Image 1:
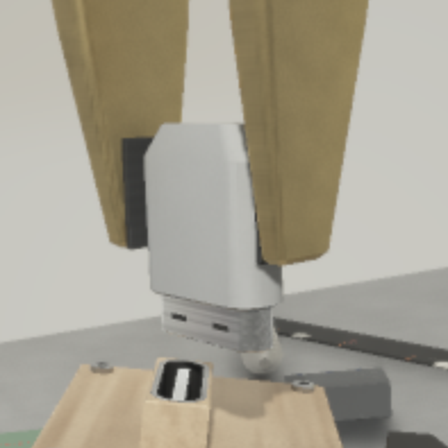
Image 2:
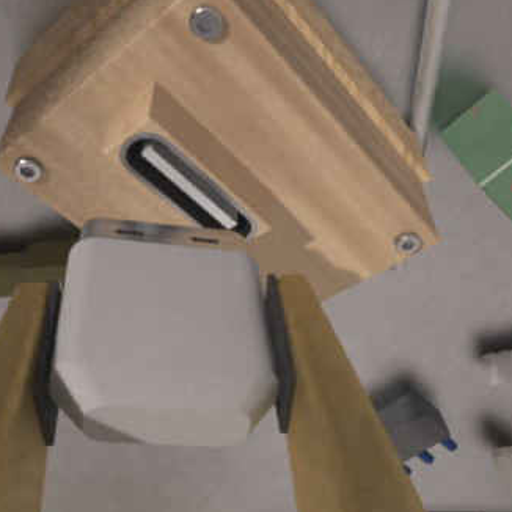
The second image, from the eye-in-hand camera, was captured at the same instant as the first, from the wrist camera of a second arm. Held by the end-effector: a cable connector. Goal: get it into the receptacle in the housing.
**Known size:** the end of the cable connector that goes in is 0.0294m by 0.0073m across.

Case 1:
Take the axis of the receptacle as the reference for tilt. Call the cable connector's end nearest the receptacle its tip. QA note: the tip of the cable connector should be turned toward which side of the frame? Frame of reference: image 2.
Right

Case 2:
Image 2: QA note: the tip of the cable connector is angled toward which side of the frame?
Left

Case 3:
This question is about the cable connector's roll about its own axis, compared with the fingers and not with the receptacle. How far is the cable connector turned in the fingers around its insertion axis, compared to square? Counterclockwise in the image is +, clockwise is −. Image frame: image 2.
-9°

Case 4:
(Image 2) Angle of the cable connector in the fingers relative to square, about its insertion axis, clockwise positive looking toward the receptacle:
+9°

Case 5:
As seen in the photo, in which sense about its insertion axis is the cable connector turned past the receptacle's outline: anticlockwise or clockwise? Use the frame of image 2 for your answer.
anticlockwise

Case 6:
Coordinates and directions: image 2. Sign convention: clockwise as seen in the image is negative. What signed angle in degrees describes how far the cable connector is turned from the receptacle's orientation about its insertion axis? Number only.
38

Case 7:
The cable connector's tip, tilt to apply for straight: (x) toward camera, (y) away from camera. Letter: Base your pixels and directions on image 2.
x

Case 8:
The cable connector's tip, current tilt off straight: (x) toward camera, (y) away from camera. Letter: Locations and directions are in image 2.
y

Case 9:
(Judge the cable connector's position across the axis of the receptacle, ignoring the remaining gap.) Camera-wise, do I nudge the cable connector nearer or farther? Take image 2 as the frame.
nearer

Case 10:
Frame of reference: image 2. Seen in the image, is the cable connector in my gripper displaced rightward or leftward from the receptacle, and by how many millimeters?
Leftward, 4.1 mm

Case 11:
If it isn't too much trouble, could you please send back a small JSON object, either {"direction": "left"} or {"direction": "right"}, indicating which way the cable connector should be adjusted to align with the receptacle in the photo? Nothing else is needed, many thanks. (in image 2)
{"direction": "right"}
